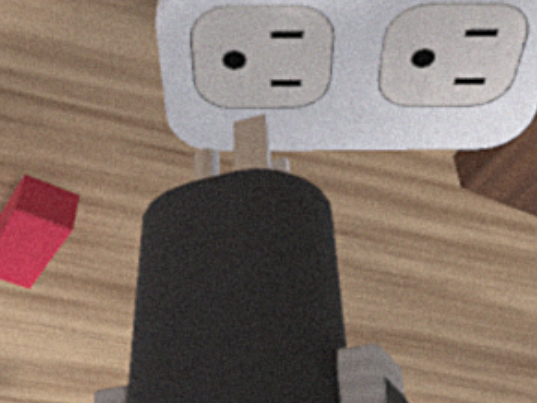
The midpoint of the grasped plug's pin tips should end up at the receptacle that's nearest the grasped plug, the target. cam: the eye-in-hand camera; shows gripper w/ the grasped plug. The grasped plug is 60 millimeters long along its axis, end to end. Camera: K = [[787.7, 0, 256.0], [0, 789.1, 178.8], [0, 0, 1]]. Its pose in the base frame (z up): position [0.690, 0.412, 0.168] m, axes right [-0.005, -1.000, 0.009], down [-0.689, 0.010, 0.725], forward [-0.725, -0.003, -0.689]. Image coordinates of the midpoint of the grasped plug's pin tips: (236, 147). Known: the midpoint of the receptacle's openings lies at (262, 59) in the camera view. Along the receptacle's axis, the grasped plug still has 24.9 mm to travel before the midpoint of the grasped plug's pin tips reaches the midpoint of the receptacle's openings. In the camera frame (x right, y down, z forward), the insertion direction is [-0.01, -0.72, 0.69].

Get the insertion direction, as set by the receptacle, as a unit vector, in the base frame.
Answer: [0.00, 0.00, -1.00]
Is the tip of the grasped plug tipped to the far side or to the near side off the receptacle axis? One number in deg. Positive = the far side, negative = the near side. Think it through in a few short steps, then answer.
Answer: If it were straight, the grasped plug would be seen about 44° from end-on
It's seen about 48° from end-on
Its back end leans 48 - 44 = 4° to the far side, so its tip points to the near side
Final answer: -4
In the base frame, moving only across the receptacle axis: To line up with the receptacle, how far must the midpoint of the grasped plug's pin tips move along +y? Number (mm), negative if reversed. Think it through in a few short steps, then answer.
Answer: Move right ≈ 5.3 mm, along [-0.01, -1.00, 0.00]
Move to the far side ≈ -1.4 mm, along [-1.00, 0.01, 0.00]
y: 5.3 × -1.0 + -1.4 × 0.01 = -5.3 mm
Final answer: -5.3
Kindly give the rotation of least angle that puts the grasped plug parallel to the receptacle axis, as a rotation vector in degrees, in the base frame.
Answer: [-1, 4, 0]
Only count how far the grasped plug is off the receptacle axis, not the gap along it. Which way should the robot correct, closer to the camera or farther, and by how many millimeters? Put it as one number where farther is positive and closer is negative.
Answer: -1.4 mm
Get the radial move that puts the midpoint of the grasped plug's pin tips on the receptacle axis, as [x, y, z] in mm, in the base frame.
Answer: [1.4, -5.3, 0.0]
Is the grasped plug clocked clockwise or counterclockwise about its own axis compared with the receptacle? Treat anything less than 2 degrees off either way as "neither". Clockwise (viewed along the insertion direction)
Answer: Counterclockwise
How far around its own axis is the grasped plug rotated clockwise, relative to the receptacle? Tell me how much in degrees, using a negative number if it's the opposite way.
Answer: -19
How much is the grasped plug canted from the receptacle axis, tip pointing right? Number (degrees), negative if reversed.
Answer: -1
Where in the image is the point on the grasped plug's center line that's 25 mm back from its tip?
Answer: (237, 256)
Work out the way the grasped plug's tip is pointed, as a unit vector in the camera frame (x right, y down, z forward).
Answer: [-0.02, -0.77, 0.64]
